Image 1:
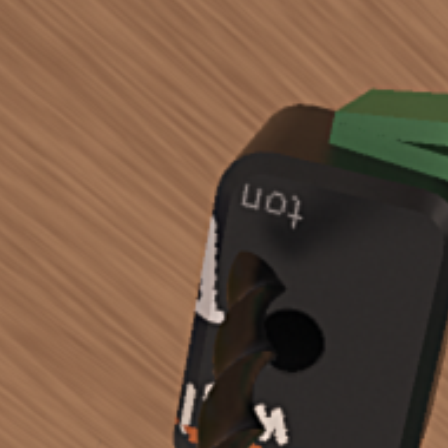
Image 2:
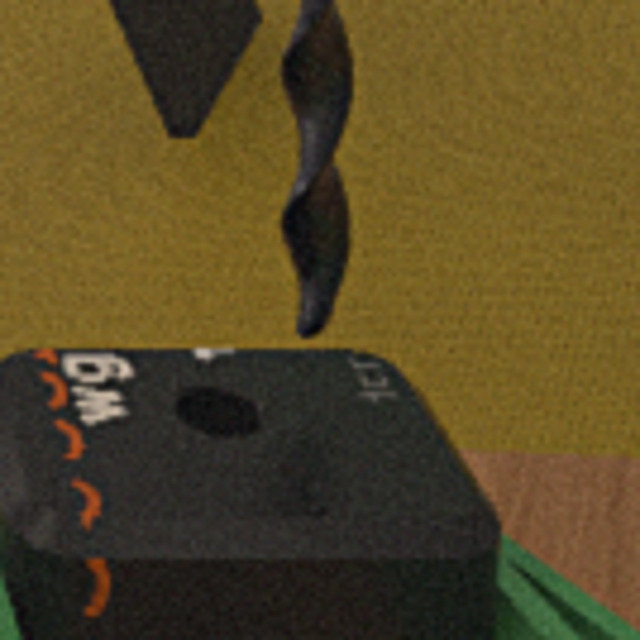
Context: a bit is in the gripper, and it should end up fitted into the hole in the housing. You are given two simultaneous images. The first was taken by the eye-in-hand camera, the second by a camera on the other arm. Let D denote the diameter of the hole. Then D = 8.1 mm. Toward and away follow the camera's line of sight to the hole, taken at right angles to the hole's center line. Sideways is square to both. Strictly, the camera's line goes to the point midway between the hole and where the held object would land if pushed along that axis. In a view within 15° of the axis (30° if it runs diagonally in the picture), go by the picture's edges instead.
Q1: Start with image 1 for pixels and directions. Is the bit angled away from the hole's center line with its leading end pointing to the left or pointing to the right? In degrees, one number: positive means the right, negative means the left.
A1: -9

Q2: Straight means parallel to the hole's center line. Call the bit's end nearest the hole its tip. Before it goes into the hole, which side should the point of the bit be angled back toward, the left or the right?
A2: It should be angled back toward the right.

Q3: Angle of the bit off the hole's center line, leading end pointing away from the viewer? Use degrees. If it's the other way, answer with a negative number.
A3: -2

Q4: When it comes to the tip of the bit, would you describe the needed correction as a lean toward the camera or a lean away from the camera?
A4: Away

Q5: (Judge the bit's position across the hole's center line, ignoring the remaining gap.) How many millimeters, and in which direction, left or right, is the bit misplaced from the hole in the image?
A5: 7 mm, left

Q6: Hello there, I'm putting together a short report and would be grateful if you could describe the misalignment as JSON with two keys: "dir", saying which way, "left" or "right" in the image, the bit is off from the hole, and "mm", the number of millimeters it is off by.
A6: {"dir": "left", "mm": 7}

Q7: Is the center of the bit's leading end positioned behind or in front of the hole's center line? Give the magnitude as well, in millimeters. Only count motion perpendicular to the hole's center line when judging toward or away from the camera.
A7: 8 mm in front

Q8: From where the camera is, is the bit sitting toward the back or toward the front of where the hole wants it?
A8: front

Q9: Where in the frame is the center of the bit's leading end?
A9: (259, 272)

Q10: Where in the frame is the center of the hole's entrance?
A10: (289, 342)

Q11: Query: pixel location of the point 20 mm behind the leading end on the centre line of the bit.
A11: (245, 348)

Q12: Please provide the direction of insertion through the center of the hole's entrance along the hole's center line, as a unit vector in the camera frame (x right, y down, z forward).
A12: [0.04, -0.37, 0.93]

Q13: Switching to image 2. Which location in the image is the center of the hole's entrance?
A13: (218, 409)

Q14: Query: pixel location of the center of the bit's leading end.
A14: (314, 317)

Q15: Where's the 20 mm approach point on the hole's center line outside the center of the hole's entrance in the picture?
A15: (226, 214)

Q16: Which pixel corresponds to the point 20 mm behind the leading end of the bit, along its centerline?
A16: (316, 140)

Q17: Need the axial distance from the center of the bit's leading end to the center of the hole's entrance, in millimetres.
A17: 7

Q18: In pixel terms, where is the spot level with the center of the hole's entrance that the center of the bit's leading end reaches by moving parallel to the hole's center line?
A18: (311, 383)

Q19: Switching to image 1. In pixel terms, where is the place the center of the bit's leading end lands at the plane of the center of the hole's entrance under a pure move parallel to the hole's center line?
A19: (270, 254)
